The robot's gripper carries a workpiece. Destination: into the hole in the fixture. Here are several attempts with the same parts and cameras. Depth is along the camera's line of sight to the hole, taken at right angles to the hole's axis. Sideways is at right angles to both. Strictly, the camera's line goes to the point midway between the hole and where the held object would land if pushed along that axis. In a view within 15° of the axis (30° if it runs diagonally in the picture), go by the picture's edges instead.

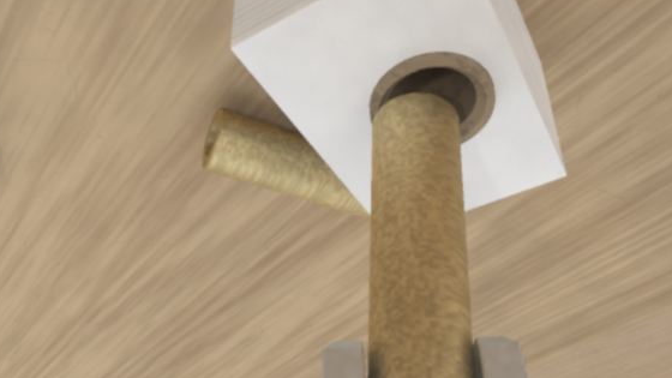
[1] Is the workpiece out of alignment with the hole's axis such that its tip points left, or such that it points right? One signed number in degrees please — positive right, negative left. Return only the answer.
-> 3
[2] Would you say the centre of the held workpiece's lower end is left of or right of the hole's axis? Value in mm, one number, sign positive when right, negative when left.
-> -3.6
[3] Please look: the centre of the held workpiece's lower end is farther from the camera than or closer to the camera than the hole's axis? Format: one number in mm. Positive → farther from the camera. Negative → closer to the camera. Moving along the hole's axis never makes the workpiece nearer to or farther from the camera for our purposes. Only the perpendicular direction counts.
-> 1.0
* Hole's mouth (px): [431, 109]
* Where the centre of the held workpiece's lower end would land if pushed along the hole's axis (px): [414, 116]

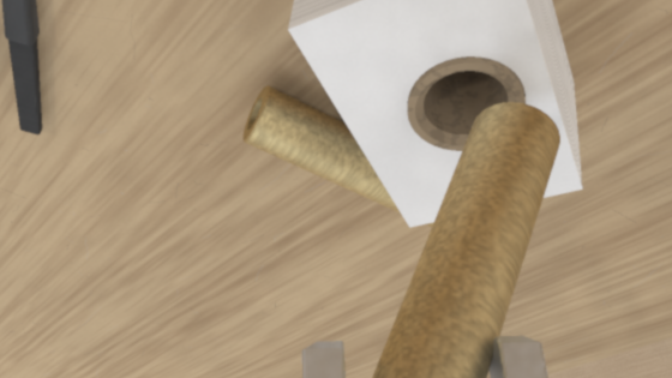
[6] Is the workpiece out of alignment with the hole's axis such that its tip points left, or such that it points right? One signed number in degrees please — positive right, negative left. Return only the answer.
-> 15
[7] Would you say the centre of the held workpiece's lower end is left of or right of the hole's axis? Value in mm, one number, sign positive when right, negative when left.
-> 9.9
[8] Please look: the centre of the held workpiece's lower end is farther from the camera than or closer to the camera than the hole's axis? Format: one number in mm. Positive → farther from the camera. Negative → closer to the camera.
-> -5.0
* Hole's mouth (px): [465, 109]
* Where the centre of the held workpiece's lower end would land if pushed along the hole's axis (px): [513, 87]

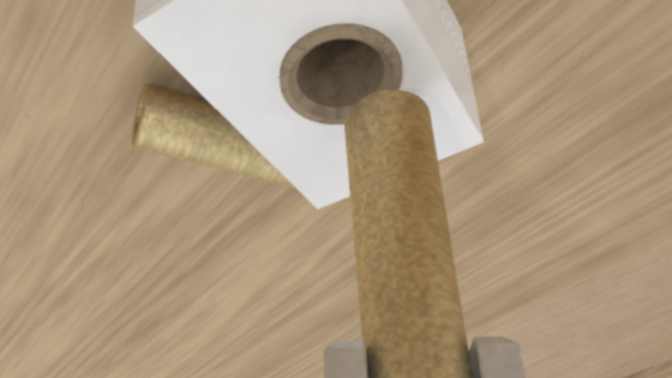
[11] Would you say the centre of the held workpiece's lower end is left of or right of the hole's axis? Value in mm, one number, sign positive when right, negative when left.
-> 8.3
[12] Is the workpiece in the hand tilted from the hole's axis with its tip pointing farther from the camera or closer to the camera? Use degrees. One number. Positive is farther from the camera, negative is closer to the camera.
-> 1
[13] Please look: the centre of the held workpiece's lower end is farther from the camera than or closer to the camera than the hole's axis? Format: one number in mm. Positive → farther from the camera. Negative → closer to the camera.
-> 4.1
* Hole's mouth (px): [340, 81]
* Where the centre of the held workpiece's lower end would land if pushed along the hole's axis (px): [383, 90]

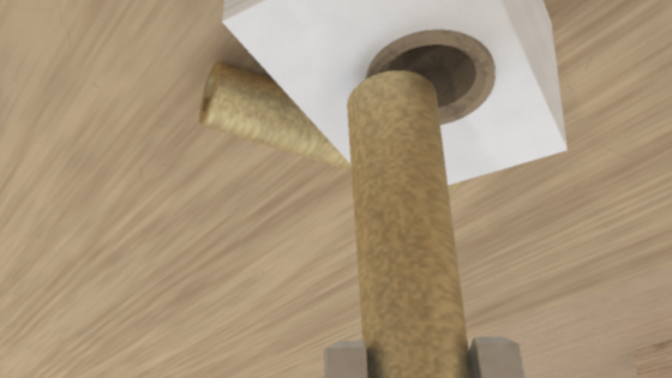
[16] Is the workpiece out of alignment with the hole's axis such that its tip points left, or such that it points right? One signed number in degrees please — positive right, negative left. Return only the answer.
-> -4
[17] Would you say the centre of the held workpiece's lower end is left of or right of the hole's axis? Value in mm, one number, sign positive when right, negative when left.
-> -7.4
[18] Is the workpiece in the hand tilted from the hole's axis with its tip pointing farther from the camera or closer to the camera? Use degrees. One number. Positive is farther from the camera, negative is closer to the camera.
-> -1
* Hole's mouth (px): [429, 85]
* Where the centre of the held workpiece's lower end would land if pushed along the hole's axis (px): [391, 84]

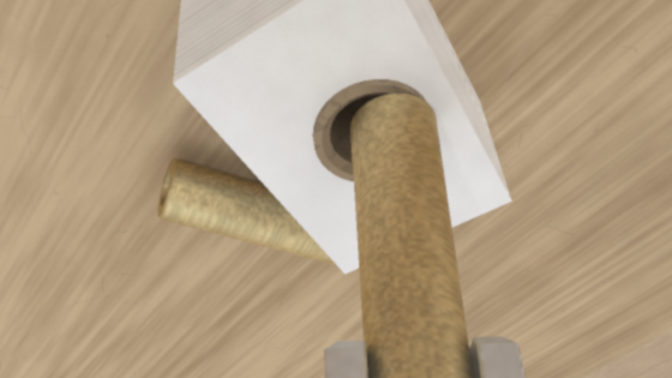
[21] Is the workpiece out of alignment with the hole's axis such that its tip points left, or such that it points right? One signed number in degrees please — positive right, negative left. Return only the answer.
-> 4
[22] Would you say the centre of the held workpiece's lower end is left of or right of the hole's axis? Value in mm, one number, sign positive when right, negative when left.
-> 4.2
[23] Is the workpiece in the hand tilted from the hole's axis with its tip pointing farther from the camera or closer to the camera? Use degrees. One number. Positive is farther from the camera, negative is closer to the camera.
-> -6
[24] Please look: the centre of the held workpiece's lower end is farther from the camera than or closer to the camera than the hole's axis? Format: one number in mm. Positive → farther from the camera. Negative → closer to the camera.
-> -2.4
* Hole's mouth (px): [373, 137]
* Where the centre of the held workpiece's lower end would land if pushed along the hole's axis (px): [392, 123]

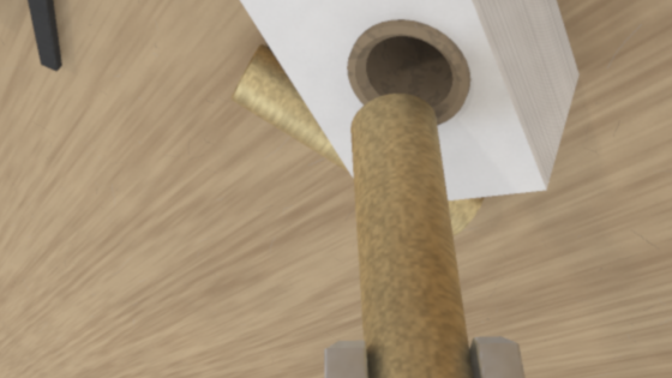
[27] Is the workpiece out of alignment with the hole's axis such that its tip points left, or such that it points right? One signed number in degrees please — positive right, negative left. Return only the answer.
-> -21
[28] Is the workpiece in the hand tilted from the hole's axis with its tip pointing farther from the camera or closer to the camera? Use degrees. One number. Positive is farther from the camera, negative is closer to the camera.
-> 6
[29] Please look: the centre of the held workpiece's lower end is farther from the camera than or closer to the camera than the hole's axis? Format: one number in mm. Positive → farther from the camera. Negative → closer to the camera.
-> 5.4
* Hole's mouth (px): [406, 80]
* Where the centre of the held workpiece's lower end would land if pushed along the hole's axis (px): [404, 101]

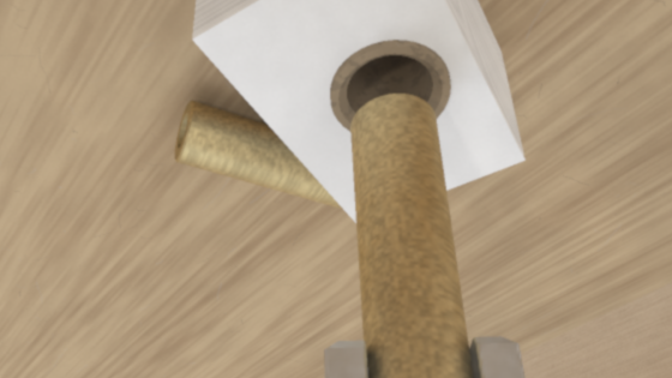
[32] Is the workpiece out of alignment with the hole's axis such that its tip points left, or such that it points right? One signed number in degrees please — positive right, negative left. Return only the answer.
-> 0
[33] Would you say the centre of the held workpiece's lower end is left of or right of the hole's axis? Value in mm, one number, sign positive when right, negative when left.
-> 0.0
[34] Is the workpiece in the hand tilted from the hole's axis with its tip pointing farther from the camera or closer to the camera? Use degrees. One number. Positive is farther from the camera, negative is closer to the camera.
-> 0
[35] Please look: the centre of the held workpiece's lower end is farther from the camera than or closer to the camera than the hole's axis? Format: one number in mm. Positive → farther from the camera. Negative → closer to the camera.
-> 0.0
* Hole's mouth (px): [390, 96]
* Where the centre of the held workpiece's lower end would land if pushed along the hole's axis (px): [390, 96]

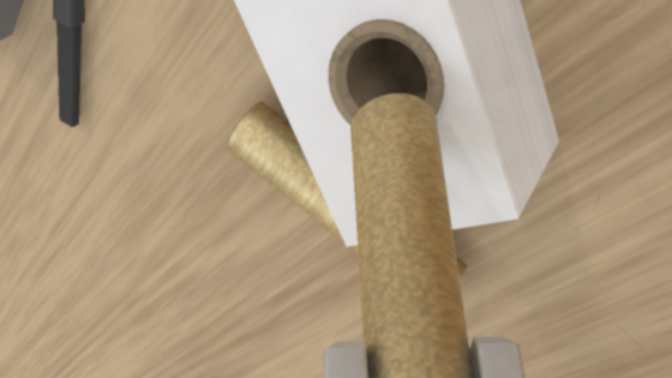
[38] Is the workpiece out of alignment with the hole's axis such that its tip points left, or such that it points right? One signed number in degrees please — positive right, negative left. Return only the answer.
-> -32
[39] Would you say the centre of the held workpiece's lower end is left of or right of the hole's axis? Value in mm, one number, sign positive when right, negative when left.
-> 7.3
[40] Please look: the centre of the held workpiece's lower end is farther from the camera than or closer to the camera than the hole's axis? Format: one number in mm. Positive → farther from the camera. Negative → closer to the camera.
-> 1.2
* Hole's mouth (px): [382, 85]
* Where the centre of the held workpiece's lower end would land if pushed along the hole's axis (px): [404, 114]
